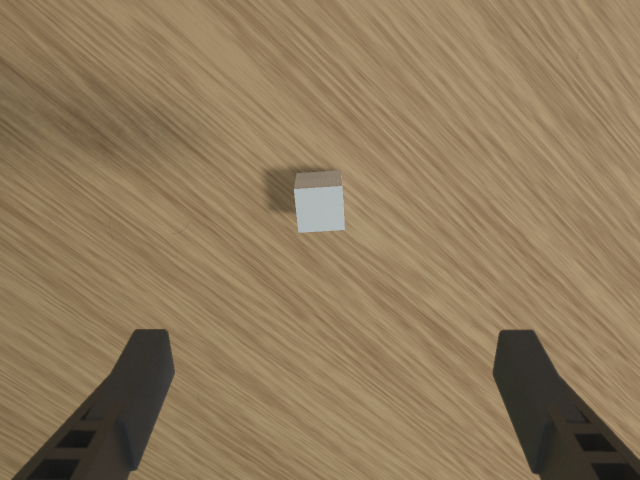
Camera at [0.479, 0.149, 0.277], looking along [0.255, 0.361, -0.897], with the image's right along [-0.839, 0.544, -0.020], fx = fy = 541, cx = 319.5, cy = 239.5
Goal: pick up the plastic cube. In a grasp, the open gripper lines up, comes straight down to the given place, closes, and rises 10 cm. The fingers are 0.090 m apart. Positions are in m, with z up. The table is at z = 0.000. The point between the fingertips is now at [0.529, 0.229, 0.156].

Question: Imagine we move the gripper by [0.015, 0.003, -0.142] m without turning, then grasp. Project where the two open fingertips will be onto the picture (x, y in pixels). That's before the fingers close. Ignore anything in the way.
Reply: [224, 198] and [396, 197]

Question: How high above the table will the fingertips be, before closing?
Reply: 0.013 m

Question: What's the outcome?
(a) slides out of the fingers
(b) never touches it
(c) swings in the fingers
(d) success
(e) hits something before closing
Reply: d

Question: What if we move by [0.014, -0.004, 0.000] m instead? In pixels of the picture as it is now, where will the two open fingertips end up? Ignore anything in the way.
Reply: [126, 364] and [443, 365]

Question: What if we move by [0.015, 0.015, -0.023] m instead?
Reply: [186, 358] and [454, 359]

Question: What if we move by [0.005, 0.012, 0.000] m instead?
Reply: [186, 385] and [496, 386]

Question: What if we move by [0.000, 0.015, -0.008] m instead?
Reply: [210, 368] and [508, 369]

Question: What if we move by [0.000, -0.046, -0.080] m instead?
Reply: [149, 137] and [385, 136]

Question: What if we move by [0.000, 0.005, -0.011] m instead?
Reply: [191, 339] and [491, 339]

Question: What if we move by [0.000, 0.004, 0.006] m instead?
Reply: [174, 375] and [507, 377]
